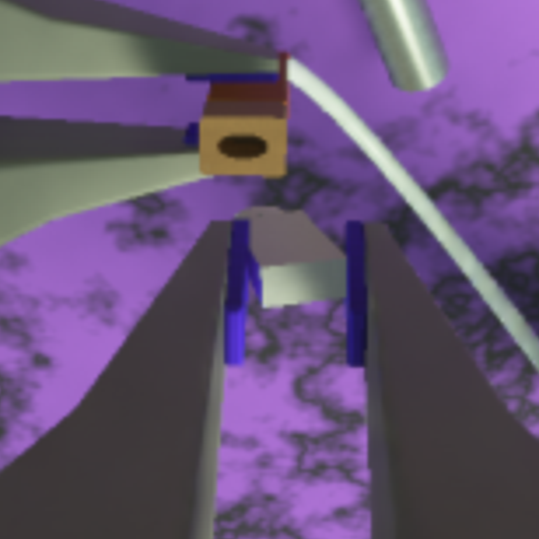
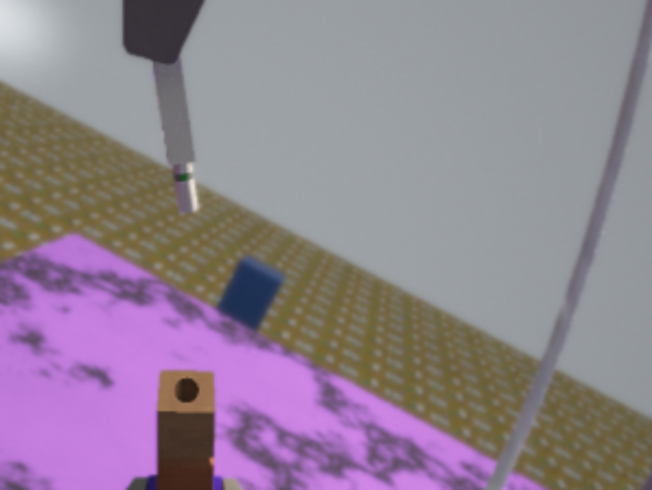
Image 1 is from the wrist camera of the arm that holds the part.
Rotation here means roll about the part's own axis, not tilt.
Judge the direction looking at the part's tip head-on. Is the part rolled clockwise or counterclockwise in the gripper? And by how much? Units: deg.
5° clockwise
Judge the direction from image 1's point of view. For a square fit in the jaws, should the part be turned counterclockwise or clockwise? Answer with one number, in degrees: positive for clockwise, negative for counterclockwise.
+5
